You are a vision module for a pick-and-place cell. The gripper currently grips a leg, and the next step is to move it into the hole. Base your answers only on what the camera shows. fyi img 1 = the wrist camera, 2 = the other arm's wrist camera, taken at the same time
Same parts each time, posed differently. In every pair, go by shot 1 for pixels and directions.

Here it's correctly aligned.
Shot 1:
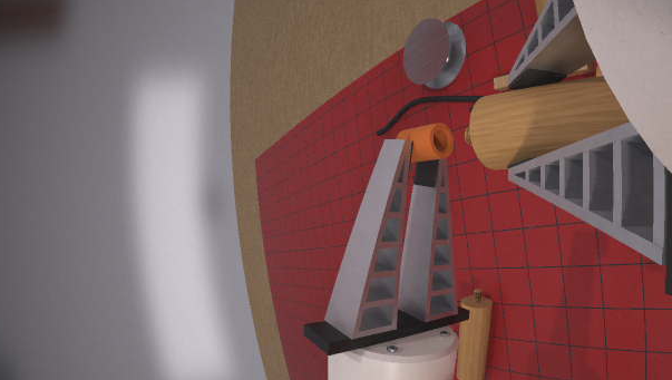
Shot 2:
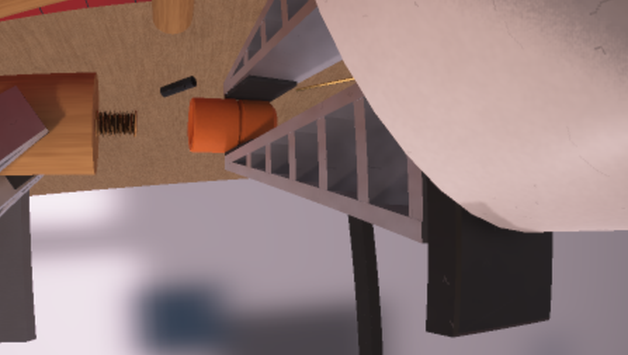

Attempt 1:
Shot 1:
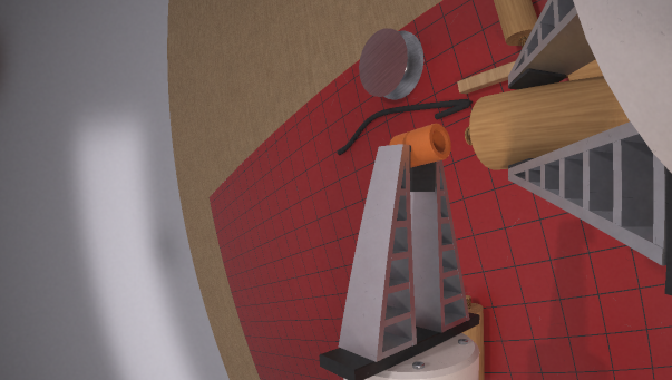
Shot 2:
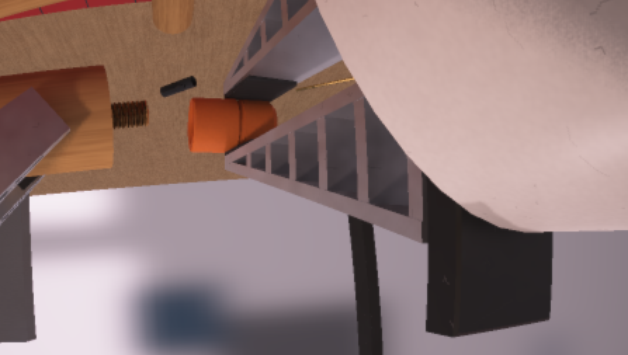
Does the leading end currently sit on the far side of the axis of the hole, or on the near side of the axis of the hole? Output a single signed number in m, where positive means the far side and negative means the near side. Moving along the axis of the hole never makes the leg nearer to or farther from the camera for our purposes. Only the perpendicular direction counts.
0.0029
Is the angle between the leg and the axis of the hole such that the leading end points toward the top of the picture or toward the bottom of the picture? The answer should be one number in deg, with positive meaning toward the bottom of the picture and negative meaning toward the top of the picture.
-5
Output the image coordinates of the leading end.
[470, 136]
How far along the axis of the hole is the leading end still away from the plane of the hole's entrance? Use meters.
0.0127 m

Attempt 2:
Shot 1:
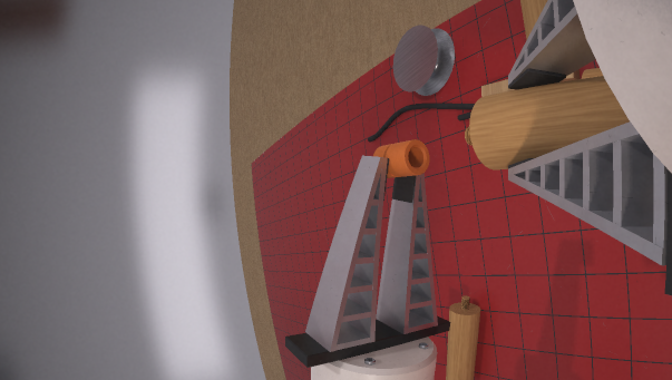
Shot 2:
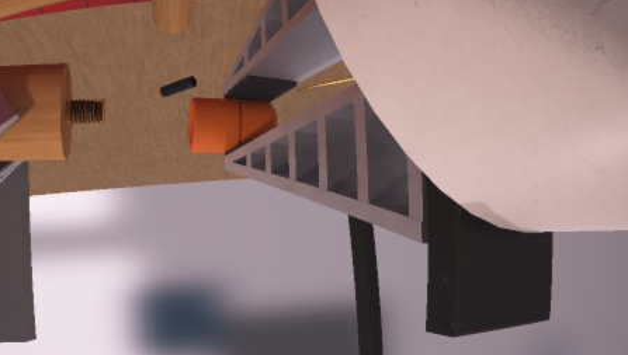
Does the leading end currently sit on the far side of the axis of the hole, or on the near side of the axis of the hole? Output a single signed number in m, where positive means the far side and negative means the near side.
0.0072
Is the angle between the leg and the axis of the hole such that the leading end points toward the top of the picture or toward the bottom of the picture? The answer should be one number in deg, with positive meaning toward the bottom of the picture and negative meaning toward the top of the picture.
0
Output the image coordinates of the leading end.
[470, 136]
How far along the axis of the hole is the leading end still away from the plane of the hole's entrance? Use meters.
0.0249 m

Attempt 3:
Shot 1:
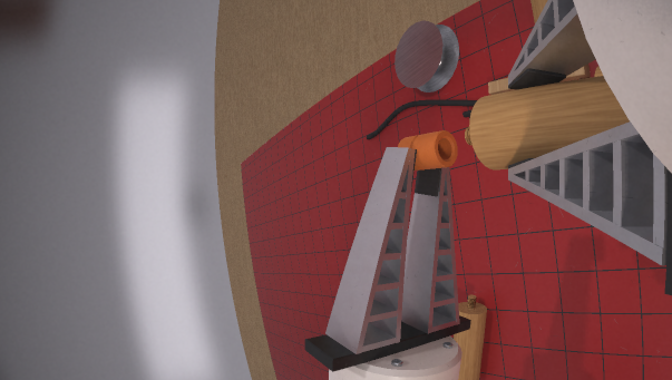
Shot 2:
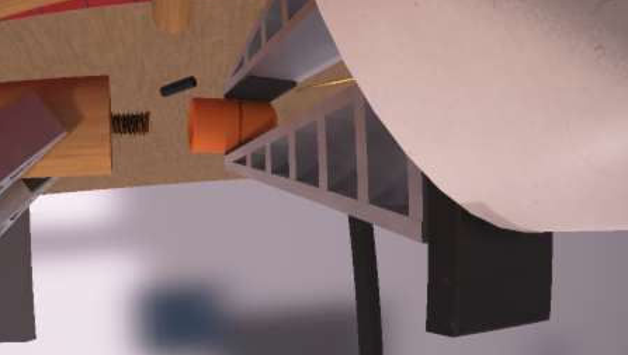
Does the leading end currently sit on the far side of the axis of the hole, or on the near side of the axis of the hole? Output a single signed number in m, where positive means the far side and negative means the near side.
0.0021
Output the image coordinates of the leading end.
[470, 136]
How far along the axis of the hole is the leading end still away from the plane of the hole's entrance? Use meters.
0.0115 m
